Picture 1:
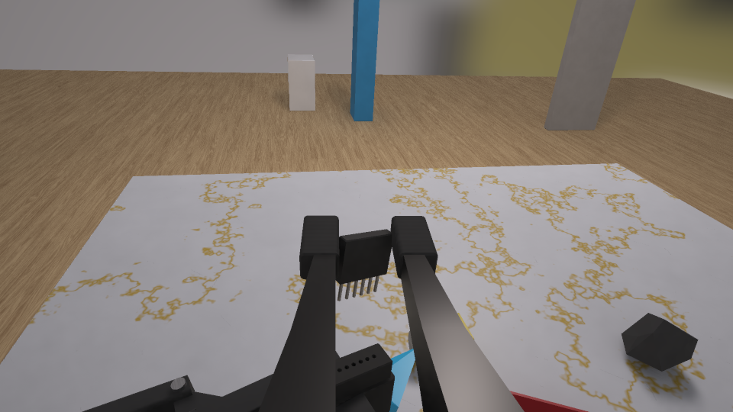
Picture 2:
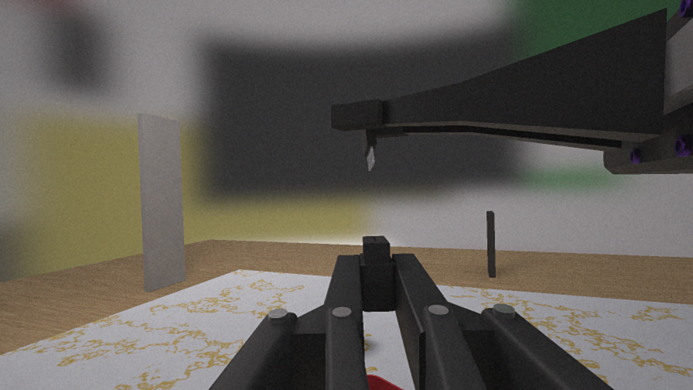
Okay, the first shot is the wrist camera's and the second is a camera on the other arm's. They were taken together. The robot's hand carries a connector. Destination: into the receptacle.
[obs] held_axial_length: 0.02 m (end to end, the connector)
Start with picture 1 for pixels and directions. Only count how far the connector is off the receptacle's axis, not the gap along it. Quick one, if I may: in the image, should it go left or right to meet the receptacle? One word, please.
right
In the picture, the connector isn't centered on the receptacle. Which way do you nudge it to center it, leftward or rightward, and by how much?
Rightward, 1.7 mm
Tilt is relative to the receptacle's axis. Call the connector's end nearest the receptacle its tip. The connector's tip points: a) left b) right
a
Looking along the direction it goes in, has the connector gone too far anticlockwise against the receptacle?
Yes
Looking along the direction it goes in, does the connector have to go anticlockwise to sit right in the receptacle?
No
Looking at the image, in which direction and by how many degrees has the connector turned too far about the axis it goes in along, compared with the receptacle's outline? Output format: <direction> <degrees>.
counterclockwise 4
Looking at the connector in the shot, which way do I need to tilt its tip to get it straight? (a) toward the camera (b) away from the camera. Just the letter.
b
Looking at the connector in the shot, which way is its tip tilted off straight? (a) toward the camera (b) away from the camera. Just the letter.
a
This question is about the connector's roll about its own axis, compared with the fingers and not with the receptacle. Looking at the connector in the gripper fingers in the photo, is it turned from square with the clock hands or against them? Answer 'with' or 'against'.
against
